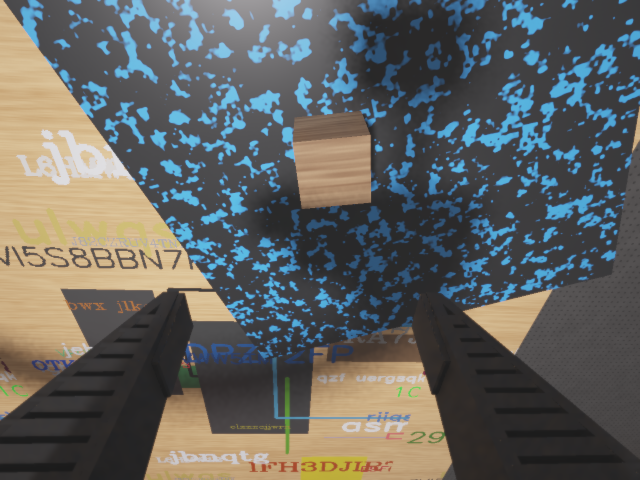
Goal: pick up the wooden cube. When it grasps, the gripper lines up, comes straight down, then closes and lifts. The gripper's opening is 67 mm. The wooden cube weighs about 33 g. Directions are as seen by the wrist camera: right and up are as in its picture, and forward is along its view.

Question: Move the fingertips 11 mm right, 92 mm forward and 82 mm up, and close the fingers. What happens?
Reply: It's held firmly, and lifts cleanly.

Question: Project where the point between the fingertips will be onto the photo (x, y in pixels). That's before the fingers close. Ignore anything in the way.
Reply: [331, 127]

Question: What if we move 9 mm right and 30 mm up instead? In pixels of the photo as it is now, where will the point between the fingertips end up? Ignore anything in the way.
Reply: [335, 207]

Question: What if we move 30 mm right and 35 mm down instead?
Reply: [406, 426]

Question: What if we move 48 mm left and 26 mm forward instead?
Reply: [177, 296]

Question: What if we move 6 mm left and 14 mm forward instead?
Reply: [287, 301]
